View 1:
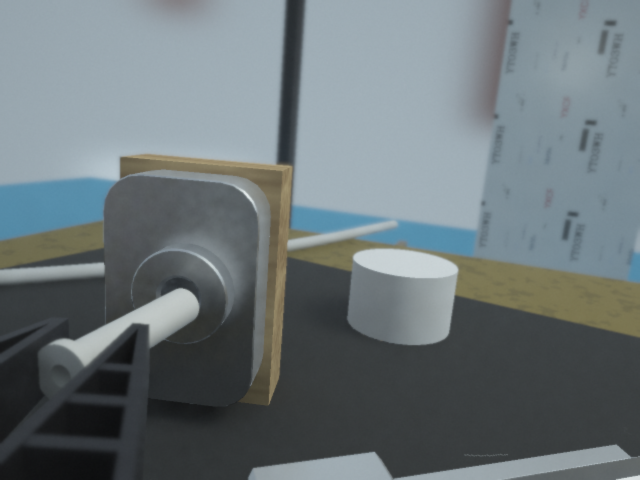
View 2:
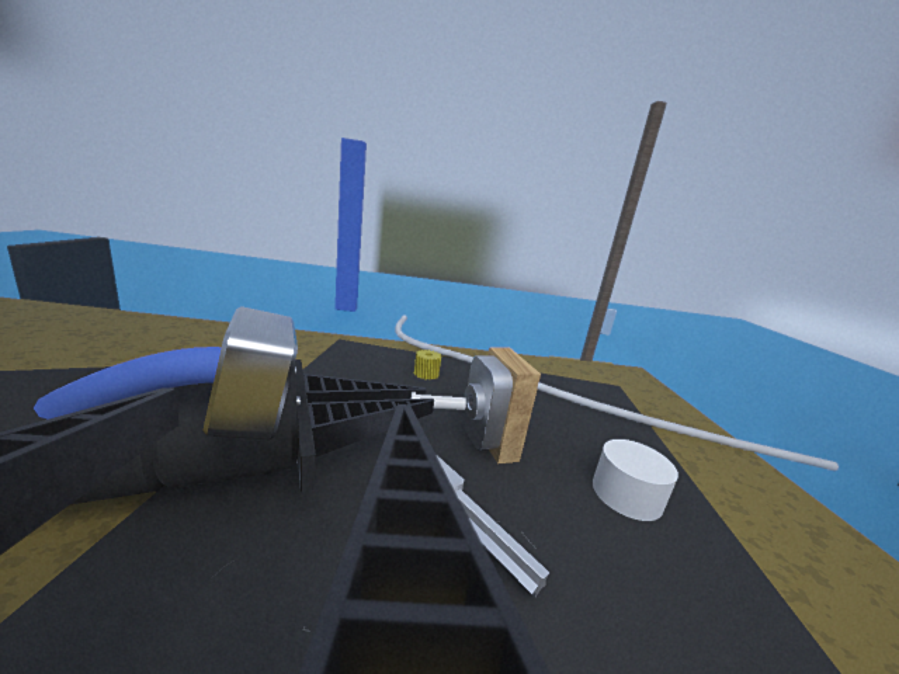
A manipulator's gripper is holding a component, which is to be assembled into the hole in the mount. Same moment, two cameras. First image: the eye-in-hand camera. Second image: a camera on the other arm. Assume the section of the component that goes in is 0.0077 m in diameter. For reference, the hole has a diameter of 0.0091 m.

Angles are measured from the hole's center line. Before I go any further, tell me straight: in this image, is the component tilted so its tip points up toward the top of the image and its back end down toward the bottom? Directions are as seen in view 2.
No
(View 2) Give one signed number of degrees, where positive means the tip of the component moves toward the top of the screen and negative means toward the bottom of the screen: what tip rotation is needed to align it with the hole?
5.8
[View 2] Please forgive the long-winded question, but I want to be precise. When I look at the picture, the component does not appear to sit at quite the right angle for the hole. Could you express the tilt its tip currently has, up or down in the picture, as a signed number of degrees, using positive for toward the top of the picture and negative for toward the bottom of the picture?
-5.8°
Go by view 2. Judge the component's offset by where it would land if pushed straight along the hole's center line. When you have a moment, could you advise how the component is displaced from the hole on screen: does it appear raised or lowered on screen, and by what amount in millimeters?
Lowered, 1.3 mm
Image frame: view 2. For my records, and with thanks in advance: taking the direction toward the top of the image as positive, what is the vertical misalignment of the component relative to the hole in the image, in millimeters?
-1.3 mm
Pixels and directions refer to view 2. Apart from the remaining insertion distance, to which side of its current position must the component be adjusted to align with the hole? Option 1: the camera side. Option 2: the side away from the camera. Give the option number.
2
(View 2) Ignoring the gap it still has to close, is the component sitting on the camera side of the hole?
Yes
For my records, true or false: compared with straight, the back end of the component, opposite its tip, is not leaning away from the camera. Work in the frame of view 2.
False
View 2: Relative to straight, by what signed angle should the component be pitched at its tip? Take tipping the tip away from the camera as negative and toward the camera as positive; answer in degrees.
-9.7°
